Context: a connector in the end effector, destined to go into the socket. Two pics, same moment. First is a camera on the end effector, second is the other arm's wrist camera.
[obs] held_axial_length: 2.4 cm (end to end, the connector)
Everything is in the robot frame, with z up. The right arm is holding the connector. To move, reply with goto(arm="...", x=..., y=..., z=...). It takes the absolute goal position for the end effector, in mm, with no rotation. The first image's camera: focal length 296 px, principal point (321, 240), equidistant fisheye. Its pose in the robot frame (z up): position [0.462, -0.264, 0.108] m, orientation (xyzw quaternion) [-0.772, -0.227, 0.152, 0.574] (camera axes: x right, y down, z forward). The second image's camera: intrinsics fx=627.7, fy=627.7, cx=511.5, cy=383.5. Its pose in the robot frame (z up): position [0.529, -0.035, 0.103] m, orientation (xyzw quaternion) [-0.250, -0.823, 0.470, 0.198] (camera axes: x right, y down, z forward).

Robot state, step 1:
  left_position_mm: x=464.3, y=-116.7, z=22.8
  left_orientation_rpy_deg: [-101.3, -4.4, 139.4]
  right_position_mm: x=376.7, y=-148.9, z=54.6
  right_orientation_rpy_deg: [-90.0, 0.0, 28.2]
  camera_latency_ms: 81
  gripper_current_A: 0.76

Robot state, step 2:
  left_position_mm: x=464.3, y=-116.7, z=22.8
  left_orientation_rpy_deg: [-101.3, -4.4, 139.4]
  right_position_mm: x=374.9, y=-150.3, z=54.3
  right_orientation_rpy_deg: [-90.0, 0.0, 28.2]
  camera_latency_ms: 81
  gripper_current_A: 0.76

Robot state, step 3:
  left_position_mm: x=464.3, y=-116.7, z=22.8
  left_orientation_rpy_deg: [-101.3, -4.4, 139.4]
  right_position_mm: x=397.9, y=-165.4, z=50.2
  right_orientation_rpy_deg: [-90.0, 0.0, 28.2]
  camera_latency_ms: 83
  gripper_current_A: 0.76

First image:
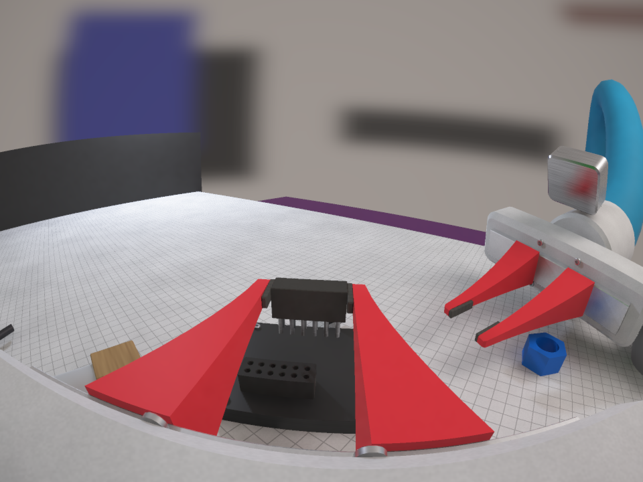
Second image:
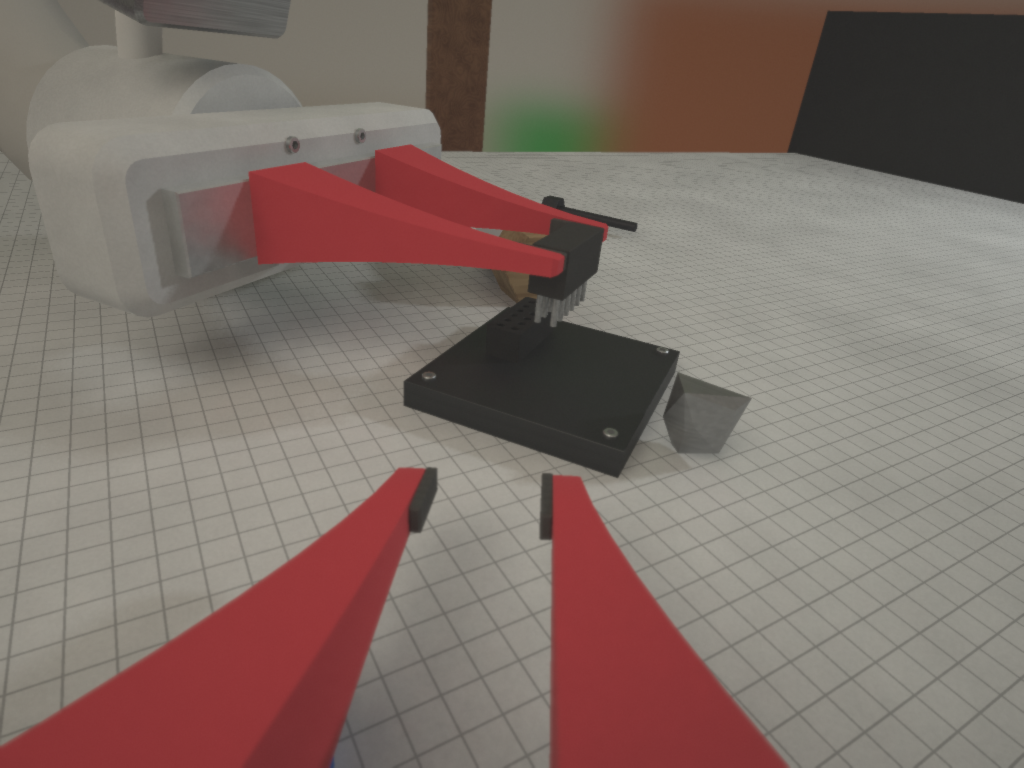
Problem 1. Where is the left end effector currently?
x=464.3, y=-116.7, z=22.8
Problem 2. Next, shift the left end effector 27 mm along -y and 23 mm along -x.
goto(arm="left", x=441.3, y=-143.7, z=22.8)
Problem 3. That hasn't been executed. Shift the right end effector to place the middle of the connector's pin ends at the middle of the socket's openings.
goto(arm="right", x=395.3, y=-186.2, z=40.4)
